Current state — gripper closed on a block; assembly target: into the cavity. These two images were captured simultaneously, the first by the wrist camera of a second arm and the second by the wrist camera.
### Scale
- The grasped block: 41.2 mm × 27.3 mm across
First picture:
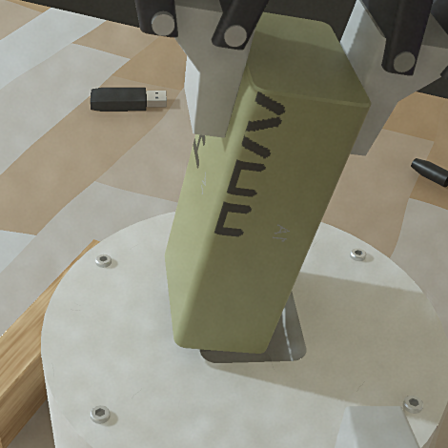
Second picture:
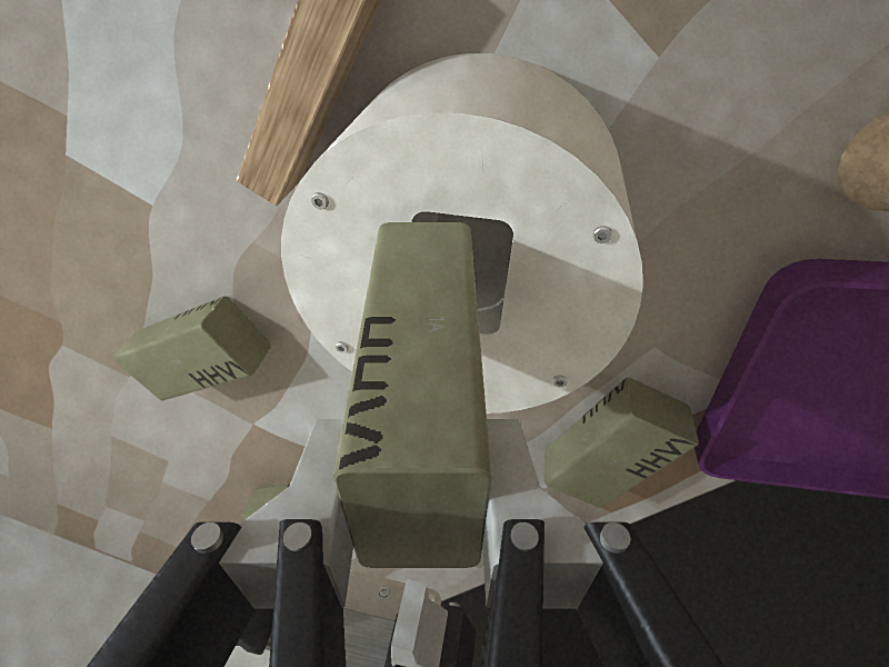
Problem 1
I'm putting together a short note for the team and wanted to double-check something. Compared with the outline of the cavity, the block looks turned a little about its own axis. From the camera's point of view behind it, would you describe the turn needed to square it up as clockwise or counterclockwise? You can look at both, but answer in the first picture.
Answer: Clockwise
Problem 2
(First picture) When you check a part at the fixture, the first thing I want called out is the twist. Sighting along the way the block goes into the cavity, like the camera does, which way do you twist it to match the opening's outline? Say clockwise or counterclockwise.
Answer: clockwise
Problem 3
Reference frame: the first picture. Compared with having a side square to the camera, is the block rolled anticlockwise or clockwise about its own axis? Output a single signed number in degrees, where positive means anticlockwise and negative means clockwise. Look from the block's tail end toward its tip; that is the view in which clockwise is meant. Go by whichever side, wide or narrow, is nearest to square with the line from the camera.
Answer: 19.8
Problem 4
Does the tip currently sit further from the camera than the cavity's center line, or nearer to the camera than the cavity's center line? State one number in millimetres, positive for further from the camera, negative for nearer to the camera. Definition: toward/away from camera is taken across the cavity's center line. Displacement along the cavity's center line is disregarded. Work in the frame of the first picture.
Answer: -1.6
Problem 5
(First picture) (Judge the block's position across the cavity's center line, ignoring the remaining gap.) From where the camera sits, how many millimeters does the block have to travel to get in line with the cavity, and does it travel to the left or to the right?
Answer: 10.0 mm, to the right
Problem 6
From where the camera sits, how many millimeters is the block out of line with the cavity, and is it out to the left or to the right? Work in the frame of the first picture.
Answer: 10.0 mm, to the left
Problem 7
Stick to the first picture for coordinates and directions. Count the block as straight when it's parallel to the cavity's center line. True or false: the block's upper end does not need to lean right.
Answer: true
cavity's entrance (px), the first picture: (245, 306)
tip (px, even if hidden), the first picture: (212, 300)
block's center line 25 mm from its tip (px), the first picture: (233, 237)
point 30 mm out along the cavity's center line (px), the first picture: (254, 229)
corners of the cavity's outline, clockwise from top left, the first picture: (189, 259), (283, 257), (309, 360), (201, 363)
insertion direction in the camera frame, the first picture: [-0.01, 0.74, 0.67]
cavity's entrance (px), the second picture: (458, 278)
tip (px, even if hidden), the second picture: (426, 278)
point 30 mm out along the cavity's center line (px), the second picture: (441, 340)
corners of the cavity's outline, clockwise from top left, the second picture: (411, 209), (515, 222), (498, 336), (412, 323)
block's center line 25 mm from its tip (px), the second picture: (423, 332)
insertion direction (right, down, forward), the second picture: [0.18, -0.66, 0.73]
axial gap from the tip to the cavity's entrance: 2.8 mm
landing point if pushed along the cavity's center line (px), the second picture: (427, 273)
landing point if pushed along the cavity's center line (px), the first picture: (212, 306)
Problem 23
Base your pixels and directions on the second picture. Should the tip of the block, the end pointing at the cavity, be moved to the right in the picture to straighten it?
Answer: Yes
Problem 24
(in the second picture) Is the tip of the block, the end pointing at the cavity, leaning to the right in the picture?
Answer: No
